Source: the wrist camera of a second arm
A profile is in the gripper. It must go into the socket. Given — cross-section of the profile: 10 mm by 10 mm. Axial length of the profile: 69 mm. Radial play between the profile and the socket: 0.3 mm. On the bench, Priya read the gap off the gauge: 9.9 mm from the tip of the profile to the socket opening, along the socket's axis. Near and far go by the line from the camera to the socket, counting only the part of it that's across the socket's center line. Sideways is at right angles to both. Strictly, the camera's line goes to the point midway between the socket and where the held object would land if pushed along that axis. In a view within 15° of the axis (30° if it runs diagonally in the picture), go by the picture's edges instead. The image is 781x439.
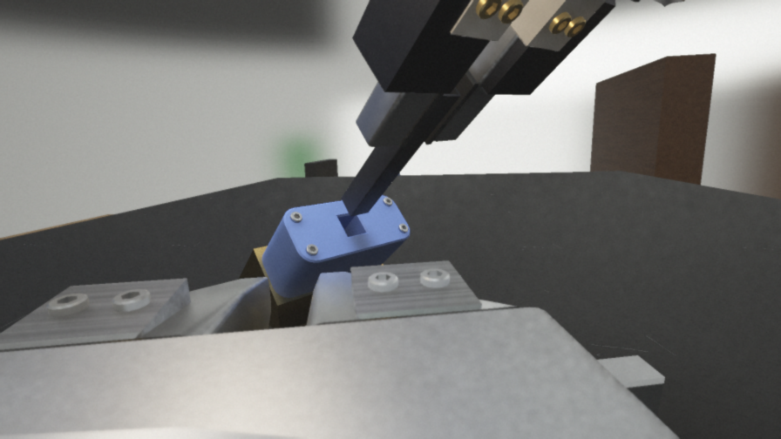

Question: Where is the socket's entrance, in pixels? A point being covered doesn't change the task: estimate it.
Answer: [353, 224]
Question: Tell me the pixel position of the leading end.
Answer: [355, 205]
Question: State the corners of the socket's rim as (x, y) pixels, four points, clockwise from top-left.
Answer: [338, 216], [357, 213], [367, 231], [348, 236]
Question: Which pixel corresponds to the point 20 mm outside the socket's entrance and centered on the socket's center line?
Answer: [373, 197]
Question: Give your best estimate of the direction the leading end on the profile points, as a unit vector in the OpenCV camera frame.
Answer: [-0.46, 0.51, 0.72]
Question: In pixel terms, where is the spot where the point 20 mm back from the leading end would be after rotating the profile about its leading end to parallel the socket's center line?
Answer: [376, 176]
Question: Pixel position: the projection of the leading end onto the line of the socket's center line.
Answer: [362, 211]
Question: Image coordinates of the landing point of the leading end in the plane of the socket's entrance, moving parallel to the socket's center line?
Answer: [345, 217]
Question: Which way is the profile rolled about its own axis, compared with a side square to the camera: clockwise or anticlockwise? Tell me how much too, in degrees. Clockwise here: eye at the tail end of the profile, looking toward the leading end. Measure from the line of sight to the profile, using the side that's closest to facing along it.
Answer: 35° clockwise
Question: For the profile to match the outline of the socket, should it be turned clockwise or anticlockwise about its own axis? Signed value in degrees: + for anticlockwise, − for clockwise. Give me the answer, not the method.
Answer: 0
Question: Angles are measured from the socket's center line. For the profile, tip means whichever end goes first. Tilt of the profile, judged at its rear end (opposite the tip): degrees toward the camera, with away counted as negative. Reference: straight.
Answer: 4°
